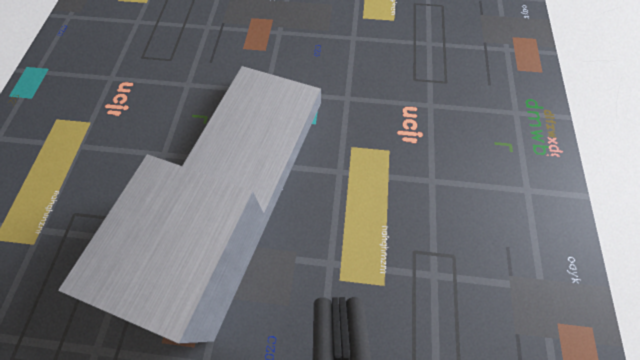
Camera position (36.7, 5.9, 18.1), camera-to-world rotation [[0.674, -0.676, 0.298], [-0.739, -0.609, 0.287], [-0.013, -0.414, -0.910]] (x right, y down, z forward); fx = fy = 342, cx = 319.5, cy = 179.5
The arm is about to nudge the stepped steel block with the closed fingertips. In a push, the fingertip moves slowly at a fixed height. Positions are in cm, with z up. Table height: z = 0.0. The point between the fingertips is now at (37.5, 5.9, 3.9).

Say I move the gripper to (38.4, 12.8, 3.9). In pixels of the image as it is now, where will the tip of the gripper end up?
(235, 192)

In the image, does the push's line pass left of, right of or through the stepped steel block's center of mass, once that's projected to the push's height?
Right of it

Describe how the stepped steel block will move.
It slides, and turns counterclockwise by about 15° (seen from above).

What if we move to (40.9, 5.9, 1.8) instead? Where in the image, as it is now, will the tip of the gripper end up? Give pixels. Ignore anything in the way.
(384, 262)

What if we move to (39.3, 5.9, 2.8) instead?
(363, 286)
